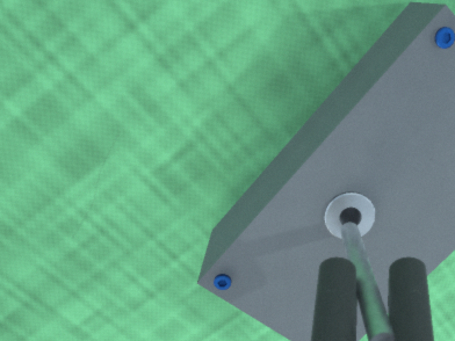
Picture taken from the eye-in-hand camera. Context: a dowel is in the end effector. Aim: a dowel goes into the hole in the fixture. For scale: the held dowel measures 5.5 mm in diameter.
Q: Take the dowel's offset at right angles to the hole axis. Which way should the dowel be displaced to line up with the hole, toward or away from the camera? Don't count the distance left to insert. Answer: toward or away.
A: toward
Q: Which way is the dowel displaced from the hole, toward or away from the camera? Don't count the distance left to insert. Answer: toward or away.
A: away
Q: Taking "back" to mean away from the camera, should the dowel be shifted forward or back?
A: forward
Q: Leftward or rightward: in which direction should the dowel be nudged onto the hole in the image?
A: Rightward
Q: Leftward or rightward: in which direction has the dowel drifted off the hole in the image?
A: Leftward
